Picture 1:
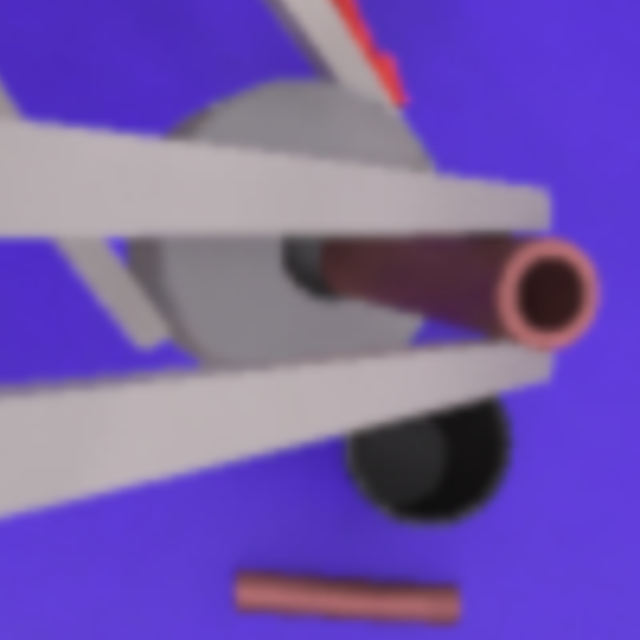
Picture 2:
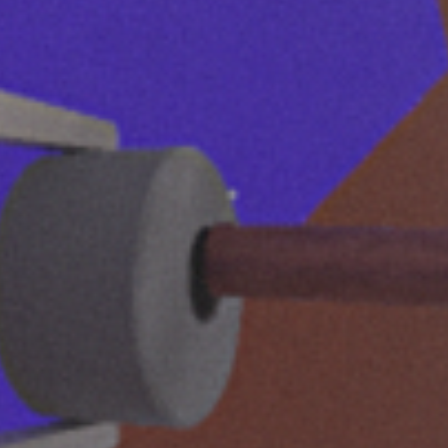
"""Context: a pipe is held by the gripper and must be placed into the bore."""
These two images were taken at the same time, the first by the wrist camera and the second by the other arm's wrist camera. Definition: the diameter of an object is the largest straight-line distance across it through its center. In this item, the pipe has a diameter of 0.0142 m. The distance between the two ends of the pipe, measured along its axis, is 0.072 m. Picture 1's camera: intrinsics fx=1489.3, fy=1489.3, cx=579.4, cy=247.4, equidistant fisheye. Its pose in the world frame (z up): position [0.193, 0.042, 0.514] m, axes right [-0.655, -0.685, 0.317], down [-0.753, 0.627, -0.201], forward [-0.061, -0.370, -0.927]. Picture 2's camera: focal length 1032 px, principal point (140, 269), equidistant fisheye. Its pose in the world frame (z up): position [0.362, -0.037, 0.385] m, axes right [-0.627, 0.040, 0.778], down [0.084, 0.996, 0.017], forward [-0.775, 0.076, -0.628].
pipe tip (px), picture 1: (360, 257)
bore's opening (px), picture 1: (331, 246)
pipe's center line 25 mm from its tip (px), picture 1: (414, 267)
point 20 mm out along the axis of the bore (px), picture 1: (371, 246)
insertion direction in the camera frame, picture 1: [-0.46, 0.00, 0.89]
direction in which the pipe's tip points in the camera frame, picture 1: [-0.46, -0.06, 0.88]
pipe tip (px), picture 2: (216, 259)
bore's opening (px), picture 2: (206, 275)
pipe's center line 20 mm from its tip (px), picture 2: (319, 263)
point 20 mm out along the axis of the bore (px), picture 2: (309, 276)
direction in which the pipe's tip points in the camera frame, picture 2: [-0.93, -0.04, 0.37]
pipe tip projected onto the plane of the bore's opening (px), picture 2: (214, 259)
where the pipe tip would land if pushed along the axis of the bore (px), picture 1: (358, 257)
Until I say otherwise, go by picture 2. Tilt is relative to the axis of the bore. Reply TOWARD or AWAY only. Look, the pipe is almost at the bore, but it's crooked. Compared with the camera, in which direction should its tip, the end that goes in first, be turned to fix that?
AWAY
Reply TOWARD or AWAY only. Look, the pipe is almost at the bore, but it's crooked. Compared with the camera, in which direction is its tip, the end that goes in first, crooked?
TOWARD
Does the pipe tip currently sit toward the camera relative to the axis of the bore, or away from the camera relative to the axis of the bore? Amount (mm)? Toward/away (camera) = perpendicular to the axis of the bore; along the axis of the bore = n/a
4.1 mm away
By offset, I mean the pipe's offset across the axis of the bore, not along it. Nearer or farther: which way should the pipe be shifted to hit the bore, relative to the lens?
Nearer
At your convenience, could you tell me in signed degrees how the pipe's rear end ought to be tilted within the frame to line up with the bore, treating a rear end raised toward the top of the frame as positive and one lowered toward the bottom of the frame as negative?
+2°
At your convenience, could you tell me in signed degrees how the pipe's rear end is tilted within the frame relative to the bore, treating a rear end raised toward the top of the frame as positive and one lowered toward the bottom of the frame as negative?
-2°
